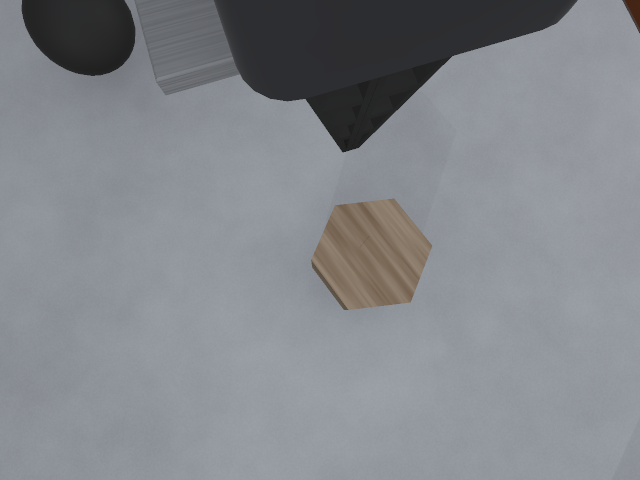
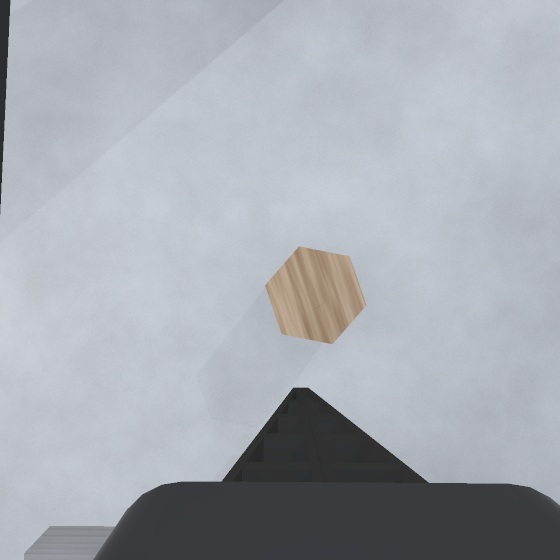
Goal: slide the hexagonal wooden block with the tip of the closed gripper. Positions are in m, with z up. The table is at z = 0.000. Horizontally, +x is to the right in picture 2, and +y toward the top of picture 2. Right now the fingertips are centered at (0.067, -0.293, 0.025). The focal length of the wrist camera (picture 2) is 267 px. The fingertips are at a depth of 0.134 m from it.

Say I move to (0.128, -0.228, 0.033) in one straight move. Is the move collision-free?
Yes

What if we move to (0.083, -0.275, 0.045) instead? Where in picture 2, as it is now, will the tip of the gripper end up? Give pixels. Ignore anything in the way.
(342, 371)

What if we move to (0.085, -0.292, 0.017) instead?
(333, 383)
